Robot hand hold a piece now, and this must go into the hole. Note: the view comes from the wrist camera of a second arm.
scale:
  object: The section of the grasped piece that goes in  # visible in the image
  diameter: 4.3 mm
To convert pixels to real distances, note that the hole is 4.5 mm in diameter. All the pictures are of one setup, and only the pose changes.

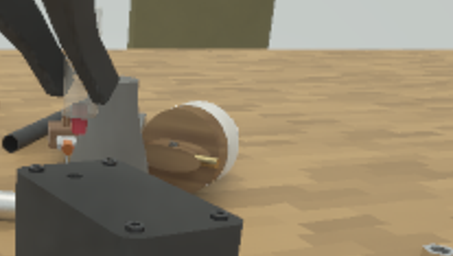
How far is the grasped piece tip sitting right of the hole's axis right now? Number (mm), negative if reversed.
1
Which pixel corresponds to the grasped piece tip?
(78, 133)

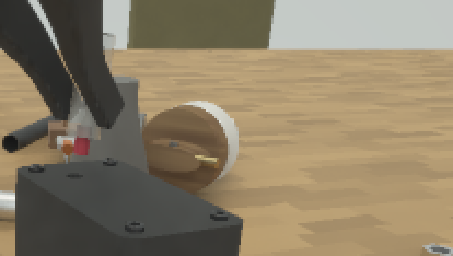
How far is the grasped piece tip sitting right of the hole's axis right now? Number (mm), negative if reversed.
1
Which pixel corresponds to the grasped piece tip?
(80, 154)

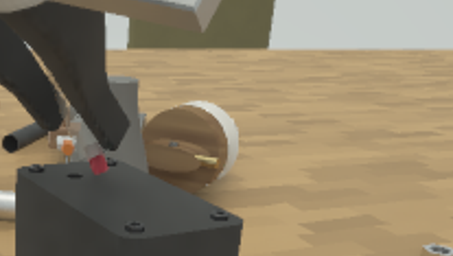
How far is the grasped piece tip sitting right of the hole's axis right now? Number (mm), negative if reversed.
7
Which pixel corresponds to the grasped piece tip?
(101, 172)

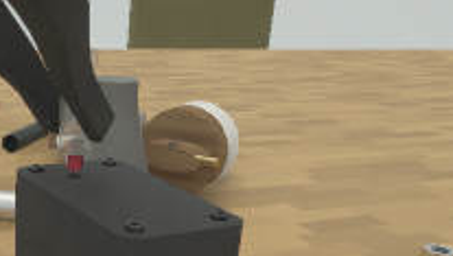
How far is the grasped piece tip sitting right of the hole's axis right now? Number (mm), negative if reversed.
0
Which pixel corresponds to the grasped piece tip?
(74, 168)

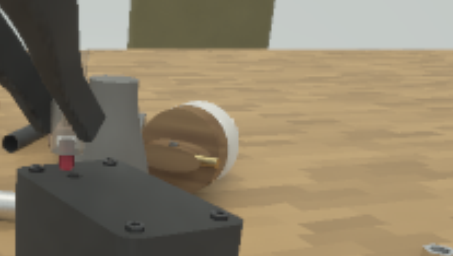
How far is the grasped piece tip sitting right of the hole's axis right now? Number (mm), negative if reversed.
-2
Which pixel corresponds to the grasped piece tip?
(66, 168)

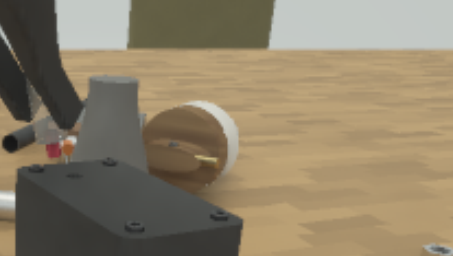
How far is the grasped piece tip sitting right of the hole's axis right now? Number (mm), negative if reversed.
-6
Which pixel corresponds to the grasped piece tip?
(54, 156)

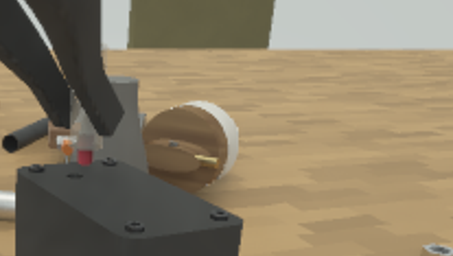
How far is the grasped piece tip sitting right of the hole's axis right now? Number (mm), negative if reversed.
3
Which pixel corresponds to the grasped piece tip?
(84, 163)

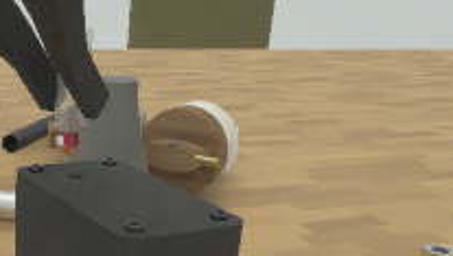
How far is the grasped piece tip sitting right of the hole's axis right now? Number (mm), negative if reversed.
-1
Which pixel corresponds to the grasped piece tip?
(70, 146)
